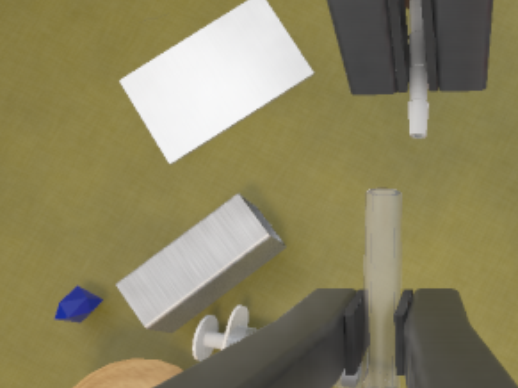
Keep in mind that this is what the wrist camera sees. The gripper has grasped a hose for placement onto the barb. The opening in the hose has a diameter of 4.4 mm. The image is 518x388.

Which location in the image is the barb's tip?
(418, 135)

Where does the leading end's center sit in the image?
(384, 192)

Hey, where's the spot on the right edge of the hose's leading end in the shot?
(402, 192)

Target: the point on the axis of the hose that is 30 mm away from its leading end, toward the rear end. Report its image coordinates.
(381, 349)

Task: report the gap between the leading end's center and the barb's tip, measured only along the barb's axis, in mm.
11.0 mm

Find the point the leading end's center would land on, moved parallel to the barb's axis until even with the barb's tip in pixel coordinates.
(384, 136)

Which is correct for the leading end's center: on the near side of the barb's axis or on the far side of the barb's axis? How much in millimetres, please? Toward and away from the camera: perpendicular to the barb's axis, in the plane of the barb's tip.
far side, 1.0 mm

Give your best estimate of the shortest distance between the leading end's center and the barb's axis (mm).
6.4 mm
